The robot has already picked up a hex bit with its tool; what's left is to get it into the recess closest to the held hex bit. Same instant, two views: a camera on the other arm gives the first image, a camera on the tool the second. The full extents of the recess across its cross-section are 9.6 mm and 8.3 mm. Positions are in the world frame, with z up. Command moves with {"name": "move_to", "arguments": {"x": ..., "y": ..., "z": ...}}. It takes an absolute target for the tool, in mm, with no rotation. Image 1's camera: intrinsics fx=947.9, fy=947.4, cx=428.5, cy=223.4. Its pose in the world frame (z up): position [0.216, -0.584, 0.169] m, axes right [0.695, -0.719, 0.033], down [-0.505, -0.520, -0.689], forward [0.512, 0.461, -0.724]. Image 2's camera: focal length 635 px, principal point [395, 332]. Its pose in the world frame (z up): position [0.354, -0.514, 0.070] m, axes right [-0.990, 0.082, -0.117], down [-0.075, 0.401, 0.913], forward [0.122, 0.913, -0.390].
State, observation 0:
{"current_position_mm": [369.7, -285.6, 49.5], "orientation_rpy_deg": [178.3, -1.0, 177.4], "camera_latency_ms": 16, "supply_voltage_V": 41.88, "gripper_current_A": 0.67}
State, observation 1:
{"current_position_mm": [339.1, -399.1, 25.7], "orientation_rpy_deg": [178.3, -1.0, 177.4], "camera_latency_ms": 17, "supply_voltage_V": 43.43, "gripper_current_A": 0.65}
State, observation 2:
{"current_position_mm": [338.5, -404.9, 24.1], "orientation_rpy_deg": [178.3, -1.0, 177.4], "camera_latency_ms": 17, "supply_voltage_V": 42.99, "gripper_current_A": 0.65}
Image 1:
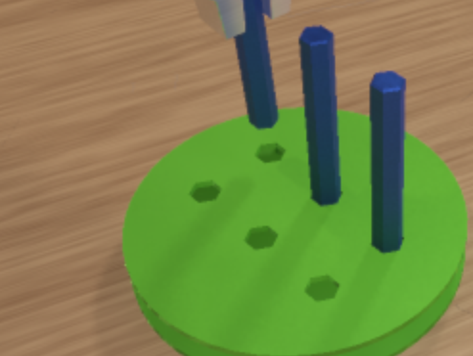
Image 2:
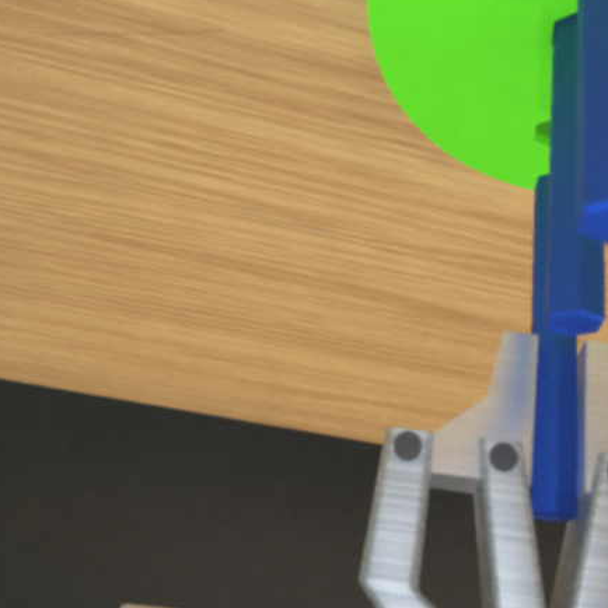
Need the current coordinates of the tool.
[338.5, -404.9, 24.1]
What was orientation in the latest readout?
[178.3, -1.0, 177.4]
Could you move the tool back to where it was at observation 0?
{"name": "move_to", "arguments": {"x": 369.7, "y": -285.6, "z": 49.5}}
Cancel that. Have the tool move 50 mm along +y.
{"name": "move_to", "arguments": {"x": 338.5, "y": -354.9, "z": 24.1}}
